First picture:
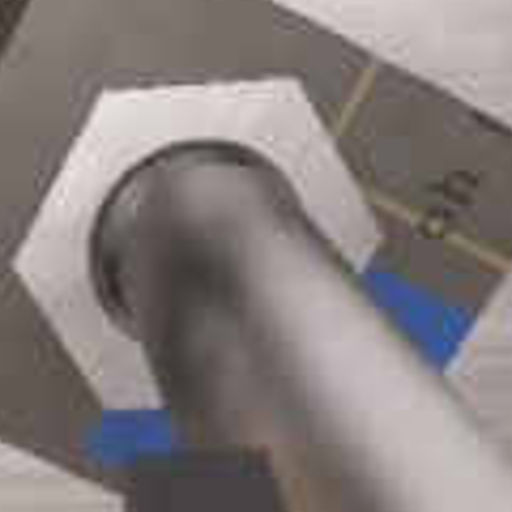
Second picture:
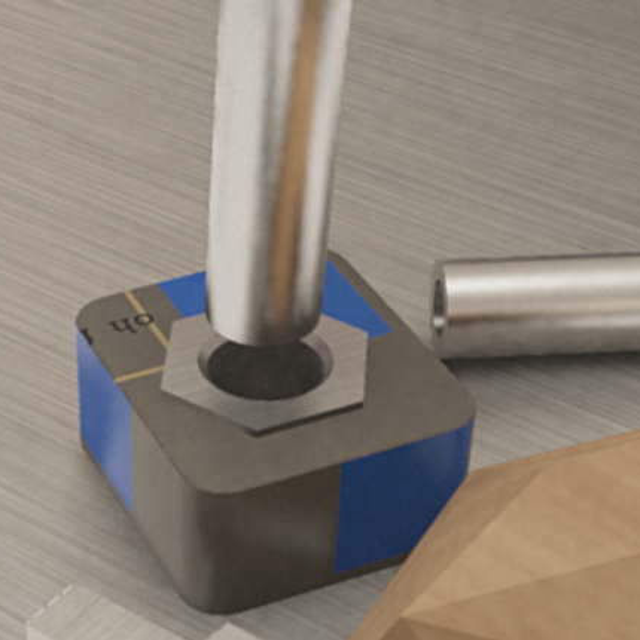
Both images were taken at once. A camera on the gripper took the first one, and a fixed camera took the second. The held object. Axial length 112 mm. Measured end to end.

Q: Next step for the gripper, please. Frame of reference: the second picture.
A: Move the held object 0.7 mm to the right and 1.1 mm further from the camera. Then guide it straight in.

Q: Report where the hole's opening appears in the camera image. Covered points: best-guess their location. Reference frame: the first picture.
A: [197, 250]

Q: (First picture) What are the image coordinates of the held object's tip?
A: [215, 261]

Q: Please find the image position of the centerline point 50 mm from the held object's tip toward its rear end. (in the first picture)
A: [308, 425]

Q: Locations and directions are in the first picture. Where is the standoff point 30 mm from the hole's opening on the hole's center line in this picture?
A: [254, 329]

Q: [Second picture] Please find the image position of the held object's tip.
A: [262, 311]

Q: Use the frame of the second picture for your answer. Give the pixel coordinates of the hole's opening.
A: [265, 360]

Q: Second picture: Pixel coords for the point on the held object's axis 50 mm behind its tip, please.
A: [283, 28]

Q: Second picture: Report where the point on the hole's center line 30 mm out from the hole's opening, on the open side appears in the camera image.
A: [271, 202]

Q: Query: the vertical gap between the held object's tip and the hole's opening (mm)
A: 10.5 mm

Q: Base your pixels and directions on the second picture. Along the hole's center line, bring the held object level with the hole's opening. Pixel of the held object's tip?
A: [260, 363]

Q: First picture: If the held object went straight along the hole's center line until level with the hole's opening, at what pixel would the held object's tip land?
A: [197, 237]
